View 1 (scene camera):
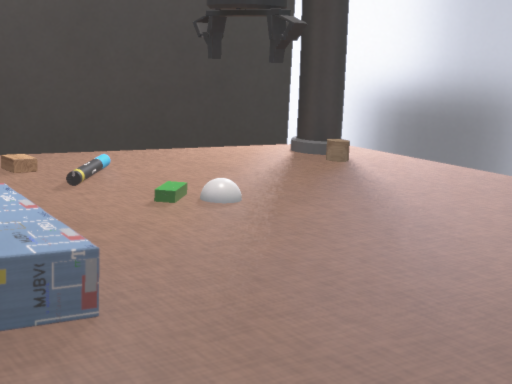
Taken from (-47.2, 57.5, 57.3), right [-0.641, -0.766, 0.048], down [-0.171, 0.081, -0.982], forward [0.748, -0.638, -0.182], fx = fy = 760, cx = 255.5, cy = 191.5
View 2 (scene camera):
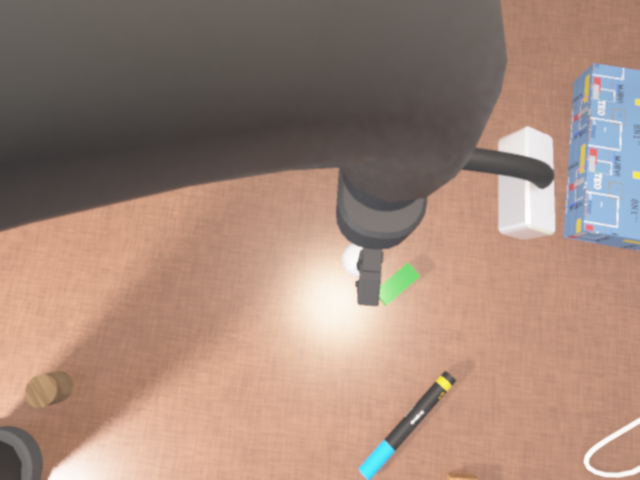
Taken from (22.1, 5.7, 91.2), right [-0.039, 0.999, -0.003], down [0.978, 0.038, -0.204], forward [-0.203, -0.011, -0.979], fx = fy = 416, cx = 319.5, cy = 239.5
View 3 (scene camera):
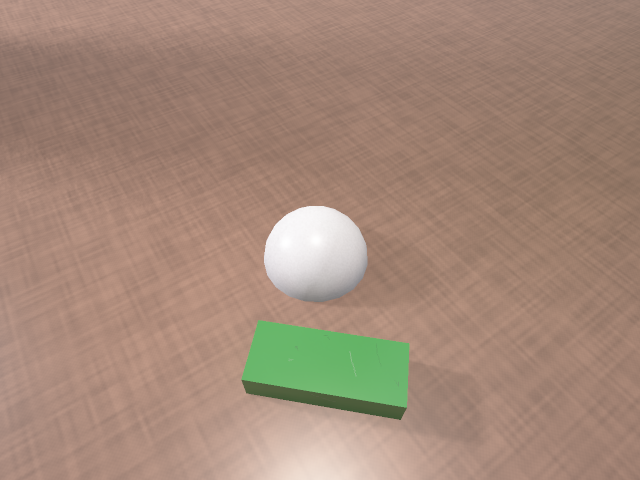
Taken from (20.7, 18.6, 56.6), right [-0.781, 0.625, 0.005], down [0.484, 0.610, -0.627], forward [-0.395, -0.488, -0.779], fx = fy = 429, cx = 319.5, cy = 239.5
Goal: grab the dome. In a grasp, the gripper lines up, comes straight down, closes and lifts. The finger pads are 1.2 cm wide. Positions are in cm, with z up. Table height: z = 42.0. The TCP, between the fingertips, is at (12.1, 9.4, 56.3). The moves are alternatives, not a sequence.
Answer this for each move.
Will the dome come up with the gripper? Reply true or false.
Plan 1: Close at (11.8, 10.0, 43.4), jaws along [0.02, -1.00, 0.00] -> false
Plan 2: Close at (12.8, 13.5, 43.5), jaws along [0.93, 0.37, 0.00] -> false
